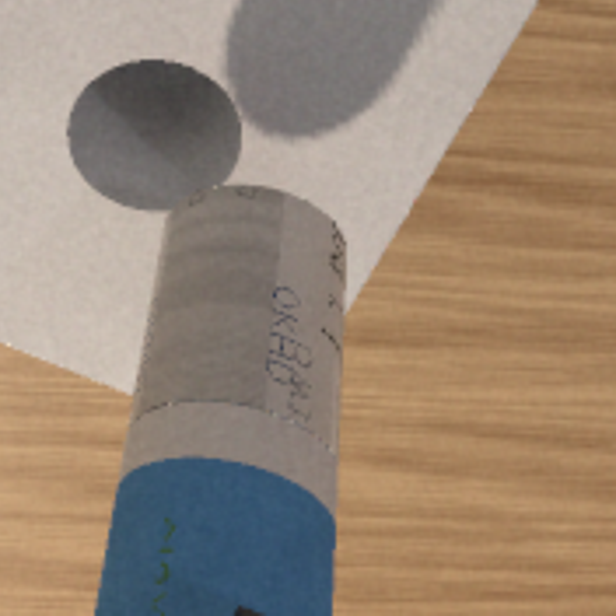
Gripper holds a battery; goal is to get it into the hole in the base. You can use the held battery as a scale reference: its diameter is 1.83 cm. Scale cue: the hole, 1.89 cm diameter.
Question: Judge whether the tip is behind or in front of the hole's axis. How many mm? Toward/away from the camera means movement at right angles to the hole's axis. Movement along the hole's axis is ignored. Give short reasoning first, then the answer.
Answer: Tip at (254, 240), hole at (154, 137)
Gap along the axis ≈ 11.4 mm
Pushed straight in, it lands at (250, 169)
Its miss has a component of 31.2 px away from the viewer
Scale that way ≈ 7.99 px/mm
Offset = 31.2 / 7.99 = 3.9 mm
=> Behind, 3.9 mm

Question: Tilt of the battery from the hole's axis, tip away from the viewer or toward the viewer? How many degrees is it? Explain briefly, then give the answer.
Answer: If it were straight, the battery would be seen about 38° from end-on
It's seen about 56° from end-on
Its rear end leans 56 - 38 = 18° away from the viewer, so its tip points toward the viewer
=> Toward, 18°
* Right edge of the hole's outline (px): (242, 138)
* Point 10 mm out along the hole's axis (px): (150, 195)
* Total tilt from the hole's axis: 19°
